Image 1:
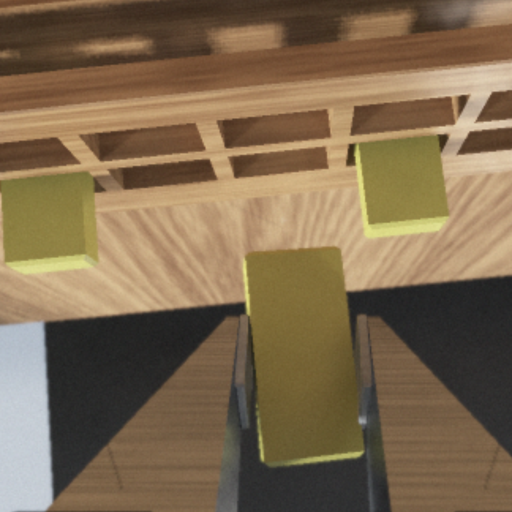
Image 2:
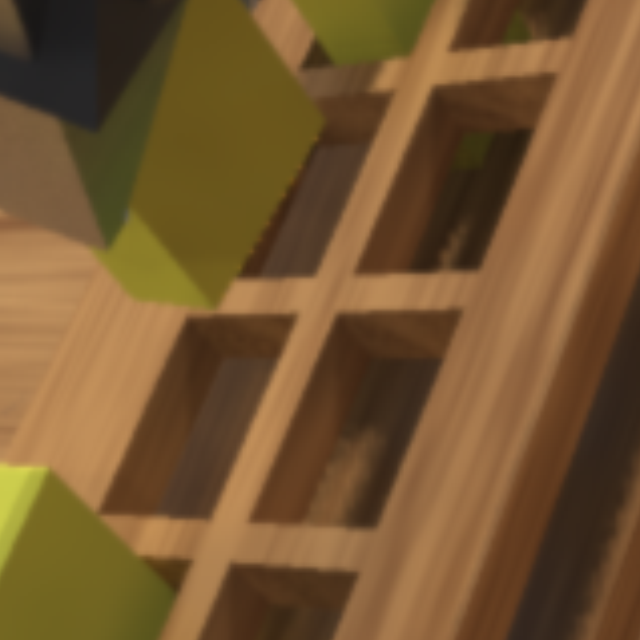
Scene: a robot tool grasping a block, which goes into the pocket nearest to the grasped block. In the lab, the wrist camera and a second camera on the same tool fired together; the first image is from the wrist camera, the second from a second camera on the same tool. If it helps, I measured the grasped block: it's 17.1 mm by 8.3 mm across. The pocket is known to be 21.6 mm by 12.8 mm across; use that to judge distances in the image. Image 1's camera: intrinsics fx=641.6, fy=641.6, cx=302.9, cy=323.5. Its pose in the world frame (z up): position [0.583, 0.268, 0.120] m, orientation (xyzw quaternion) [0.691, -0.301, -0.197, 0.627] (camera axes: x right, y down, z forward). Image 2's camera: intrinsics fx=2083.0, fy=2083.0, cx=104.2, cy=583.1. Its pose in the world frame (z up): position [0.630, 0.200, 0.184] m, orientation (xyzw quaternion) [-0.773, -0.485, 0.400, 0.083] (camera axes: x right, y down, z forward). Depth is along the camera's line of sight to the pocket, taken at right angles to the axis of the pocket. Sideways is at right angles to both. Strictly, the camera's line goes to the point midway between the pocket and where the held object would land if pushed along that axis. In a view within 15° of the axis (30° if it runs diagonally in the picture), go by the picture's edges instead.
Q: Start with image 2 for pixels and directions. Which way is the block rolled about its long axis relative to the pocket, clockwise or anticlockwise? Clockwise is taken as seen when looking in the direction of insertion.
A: Clockwise

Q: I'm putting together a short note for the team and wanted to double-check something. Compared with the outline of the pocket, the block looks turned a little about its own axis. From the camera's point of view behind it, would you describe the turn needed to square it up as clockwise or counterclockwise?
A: Counterclockwise
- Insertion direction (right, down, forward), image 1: [-0.10, -0.99, 0.14]
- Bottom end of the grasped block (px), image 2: (235, 218)
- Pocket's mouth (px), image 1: (276, 129)
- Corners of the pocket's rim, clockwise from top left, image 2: (336, 311), (464, 308), (376, 530), (246, 522)
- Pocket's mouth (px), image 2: (355, 415)
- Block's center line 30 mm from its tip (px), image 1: (307, 418)
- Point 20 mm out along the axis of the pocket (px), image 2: (235, 266)
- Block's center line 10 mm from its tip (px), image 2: (164, 128)

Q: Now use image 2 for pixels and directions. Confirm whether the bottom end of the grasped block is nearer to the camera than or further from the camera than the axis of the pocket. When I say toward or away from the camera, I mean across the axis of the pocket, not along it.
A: Nearer

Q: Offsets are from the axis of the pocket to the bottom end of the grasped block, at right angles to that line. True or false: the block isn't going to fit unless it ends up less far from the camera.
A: False
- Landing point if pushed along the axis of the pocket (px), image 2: (391, 417)

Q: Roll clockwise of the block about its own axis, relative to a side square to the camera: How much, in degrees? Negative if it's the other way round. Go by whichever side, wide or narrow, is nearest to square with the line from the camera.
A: -32.4
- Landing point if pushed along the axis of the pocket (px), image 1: (276, 121)
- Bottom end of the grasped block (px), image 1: (290, 253)

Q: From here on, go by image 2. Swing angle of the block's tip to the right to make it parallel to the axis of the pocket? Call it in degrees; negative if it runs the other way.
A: 0.0
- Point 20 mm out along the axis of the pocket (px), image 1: (287, 229)
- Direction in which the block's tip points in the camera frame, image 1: [-0.10, -0.99, 0.14]

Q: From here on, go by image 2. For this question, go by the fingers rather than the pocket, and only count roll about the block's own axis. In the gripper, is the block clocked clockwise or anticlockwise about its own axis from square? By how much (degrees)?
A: Clockwise, 7.4°
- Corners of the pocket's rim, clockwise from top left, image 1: (216, 120), (333, 108), (331, 137), (225, 148)

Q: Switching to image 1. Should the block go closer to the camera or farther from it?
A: Farther

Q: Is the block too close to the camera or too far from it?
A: Too close
